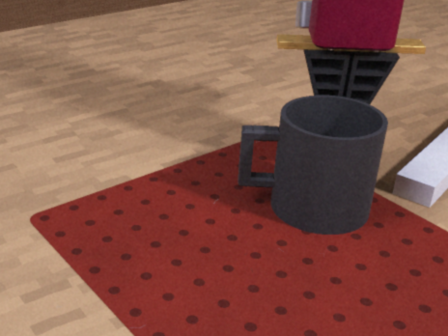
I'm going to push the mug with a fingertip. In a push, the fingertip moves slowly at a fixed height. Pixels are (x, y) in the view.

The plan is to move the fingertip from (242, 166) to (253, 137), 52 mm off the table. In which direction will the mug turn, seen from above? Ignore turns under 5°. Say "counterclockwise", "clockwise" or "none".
clockwise

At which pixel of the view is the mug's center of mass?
(317, 169)

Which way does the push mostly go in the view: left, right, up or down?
up
